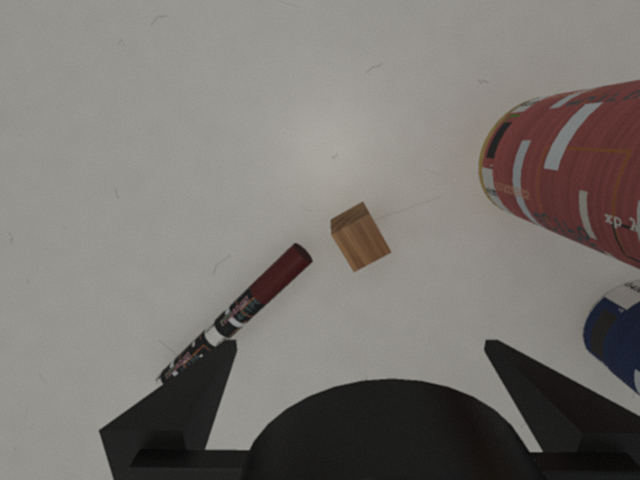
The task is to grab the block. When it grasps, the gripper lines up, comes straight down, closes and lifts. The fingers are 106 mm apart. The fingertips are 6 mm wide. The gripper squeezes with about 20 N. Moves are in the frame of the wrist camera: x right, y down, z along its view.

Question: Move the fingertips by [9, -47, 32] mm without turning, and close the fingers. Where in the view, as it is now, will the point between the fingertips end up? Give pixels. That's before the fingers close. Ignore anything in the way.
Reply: [369, 236]

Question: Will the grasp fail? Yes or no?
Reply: No

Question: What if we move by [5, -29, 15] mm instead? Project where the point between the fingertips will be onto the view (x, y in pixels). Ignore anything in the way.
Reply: [365, 273]

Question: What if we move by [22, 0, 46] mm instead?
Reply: [388, 318]

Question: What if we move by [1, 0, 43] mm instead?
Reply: [351, 319]

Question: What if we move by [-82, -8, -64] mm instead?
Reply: [33, 403]
